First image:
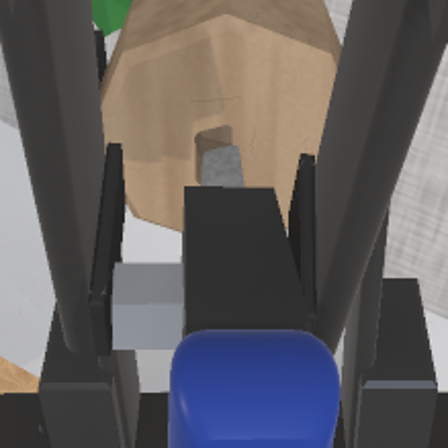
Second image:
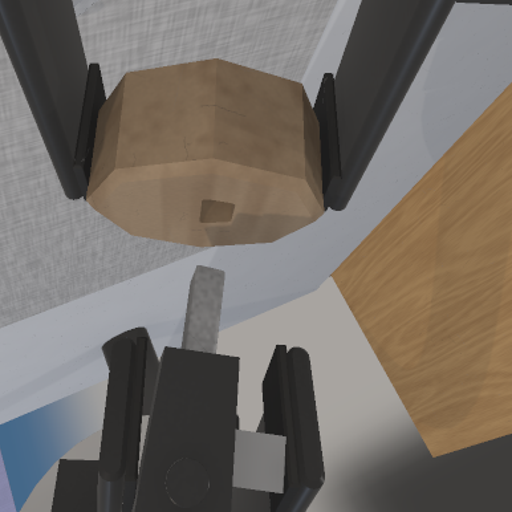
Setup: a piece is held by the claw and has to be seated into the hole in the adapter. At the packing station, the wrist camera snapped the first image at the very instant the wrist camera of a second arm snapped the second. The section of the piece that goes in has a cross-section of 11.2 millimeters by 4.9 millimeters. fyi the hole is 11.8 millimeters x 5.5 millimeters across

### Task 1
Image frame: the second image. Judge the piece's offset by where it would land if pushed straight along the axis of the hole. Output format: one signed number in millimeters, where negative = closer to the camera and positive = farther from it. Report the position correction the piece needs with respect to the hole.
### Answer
-4

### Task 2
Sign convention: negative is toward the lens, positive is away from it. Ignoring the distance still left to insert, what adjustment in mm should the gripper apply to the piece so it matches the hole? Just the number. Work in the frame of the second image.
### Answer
-4

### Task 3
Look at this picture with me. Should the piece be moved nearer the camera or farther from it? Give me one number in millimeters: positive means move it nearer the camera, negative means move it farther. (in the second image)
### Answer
+4 mm

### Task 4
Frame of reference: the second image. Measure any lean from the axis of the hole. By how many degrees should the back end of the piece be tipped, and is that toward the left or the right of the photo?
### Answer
5°, toward the right.

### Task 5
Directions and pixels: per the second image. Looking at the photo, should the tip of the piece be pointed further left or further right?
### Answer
It should be pointed further left.

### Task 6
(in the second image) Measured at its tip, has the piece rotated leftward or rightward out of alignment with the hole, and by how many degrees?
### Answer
Rightward, 5°

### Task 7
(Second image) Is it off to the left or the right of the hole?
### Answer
left
